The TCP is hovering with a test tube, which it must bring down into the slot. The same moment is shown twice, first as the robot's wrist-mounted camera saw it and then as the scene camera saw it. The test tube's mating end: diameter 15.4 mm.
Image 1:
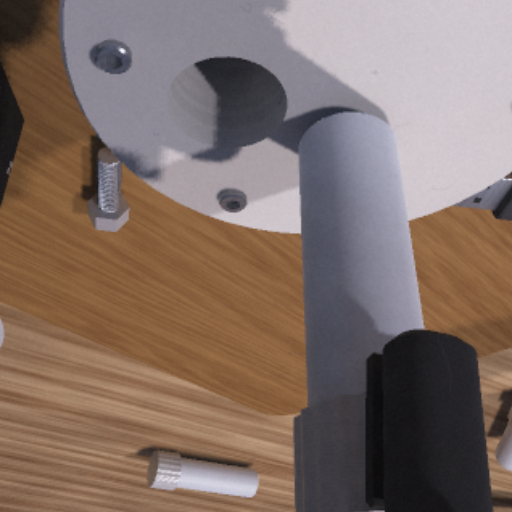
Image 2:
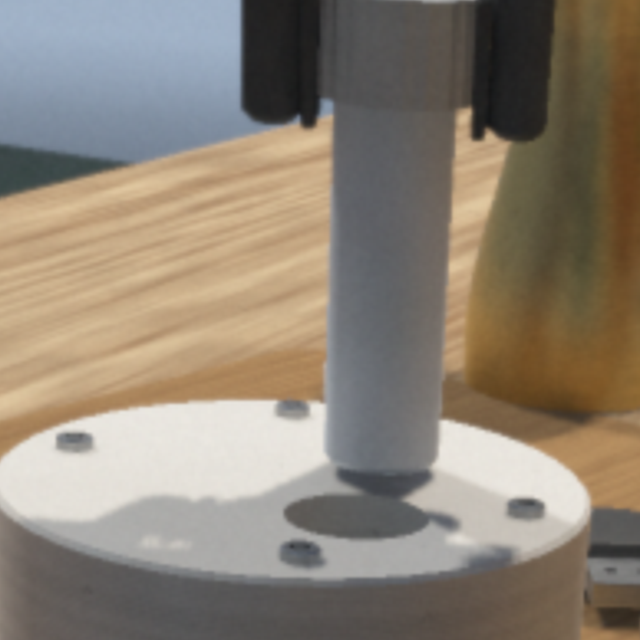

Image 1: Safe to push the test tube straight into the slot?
Not yet. Shift the test tube 0.0184 m left and 0.0077 m to the near side. Then push it straight in.
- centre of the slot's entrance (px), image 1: (227, 105)
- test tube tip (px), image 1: (346, 144)
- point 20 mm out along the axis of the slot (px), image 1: (222, 208)
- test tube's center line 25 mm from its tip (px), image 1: (358, 276)
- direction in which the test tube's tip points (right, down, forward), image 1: [0.02, -0.84, 0.54]
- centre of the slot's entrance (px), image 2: (356, 516)
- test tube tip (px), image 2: (380, 459)
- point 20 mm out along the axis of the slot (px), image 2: (362, 358)
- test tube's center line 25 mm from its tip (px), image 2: (388, 270)
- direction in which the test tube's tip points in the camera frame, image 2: [-0.07, 0.89, 0.45]
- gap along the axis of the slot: 0.0016 m
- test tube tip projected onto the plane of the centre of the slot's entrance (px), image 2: (380, 471)
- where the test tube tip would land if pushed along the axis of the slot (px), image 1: (345, 136)
